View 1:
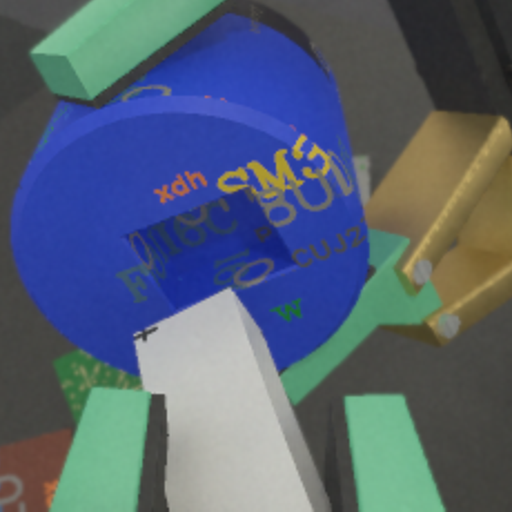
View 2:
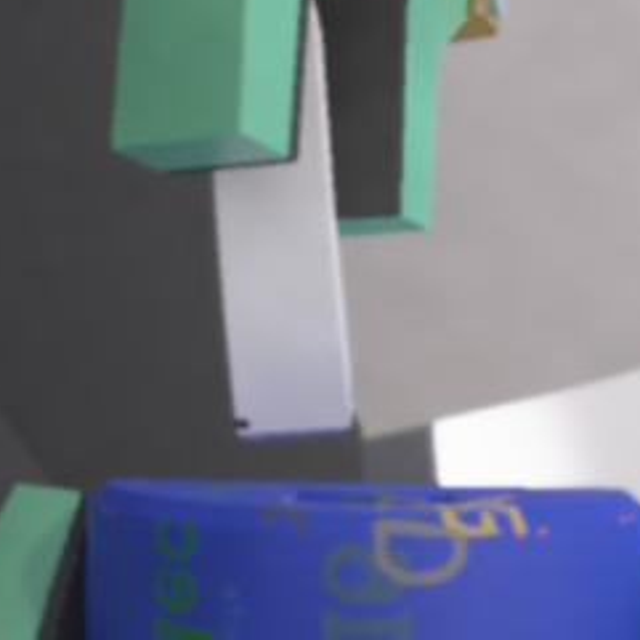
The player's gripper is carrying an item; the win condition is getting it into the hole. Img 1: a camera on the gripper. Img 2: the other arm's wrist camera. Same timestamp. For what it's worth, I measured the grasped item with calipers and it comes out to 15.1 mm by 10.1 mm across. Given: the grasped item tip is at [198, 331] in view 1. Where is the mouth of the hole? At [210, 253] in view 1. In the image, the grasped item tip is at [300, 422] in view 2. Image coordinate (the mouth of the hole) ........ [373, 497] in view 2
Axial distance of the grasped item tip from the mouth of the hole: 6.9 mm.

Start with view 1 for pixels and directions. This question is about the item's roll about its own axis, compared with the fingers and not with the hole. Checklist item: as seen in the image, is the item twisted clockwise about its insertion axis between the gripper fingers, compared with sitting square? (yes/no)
No
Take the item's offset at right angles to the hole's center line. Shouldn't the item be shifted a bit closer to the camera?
Yes
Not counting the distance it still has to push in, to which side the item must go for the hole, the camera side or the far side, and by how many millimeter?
To the camera side, 8.8 mm.
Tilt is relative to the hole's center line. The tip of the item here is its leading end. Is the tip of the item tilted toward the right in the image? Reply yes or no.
no
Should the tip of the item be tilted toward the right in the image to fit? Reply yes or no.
yes
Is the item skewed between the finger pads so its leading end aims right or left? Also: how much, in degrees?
13.4° left
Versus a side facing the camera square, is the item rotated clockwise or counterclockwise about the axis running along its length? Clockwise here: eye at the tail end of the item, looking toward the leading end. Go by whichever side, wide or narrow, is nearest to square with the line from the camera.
counterclockwise
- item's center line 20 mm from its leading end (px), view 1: [228, 436]
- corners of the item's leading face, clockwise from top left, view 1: [139, 332], [227, 289], [255, 329], [170, 370]
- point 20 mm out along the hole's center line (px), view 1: [203, 349]
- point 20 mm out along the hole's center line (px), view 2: [374, 285]
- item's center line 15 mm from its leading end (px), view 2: [285, 271]
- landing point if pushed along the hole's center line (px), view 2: [300, 492]
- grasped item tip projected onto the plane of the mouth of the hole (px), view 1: [200, 300]
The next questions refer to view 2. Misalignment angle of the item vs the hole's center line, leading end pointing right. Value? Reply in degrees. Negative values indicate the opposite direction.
6.7
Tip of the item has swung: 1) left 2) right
2
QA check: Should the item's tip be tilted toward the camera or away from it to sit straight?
The tip should be tilted 11.2° toward the camera.
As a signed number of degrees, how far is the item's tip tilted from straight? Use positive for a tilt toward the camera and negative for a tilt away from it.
-11.2°
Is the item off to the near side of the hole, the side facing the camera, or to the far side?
far
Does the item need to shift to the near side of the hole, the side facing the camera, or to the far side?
near
